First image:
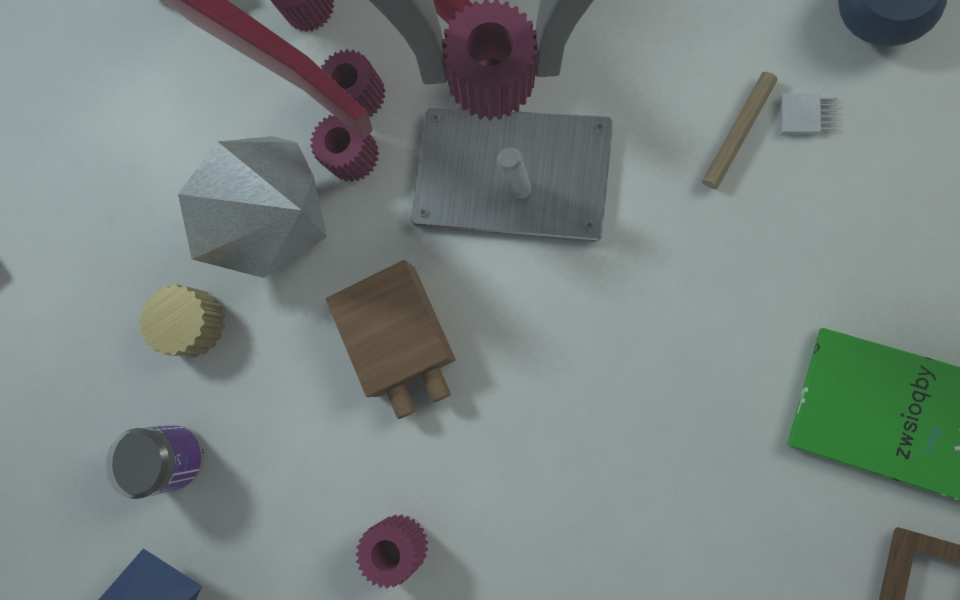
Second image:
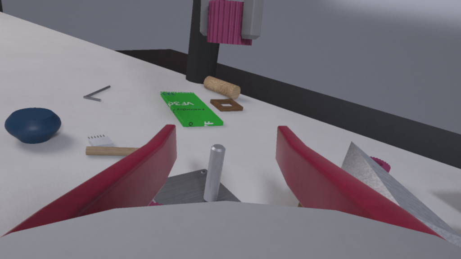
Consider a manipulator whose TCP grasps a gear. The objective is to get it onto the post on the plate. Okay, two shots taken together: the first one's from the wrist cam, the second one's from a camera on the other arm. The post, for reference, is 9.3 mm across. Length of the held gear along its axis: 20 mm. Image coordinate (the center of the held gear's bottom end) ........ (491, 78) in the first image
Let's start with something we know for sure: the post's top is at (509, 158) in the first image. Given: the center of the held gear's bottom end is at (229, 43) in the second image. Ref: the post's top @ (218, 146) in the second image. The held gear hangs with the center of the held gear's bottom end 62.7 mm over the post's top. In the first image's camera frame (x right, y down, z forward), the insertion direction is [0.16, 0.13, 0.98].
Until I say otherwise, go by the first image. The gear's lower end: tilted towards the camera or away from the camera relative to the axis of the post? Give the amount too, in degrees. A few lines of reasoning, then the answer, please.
If it were straight, the gear would be seen about 26° from end-on
It's seen about 24° from end-on
Its back end leans 26 - 24 = 2° towards the camera, so its lower end points away from the camera
Answer: away, 2°
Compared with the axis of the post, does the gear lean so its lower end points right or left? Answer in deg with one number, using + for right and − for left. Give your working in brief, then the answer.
Lower end at (491, 78)
20 mm back along its center line: (489, 44)
If it were straight, that would be at (479, 44)
The difference has a component of 9.3 px right
At about 3.96 px/mm, that's 9.3 / 3.96 = 2.3 mm
Its back end leans asin(2.3 / 20) = 7° that way, so its lower end points left
Answer: -7
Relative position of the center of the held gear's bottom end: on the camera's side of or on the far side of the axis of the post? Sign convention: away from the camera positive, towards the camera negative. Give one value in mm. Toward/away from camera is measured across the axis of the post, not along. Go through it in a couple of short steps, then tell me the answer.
The first image: lower end at (491, 78), post at (509, 158)
The second image: lower end at (229, 43), post at (218, 146)
Let g be the gap along the axis, d the offset away from the first image's camera, and s the offset to the right in the first image
s ≈ 3.0 mm
In the first image it looks 22.4 mm out along the axis: 0.34 g + 0.94 d - 0.02 s = 22.4
In the second image it looks 56.4 mm out along the axis: 0.9 g - 0.4 d + 0.2 s = 56.4
Solving: g = 62.6 mm, d = 1.3 mm
Answer: 1.3
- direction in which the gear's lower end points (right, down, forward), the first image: [0.03, 0.12, 0.99]
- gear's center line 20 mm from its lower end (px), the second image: (232, 4)
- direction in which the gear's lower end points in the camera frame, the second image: [-0.08, 0.95, 0.30]
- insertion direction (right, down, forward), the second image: [-0.16, 0.91, 0.39]
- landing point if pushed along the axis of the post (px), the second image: (213, 145)
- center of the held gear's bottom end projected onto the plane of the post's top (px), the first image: (515, 152)
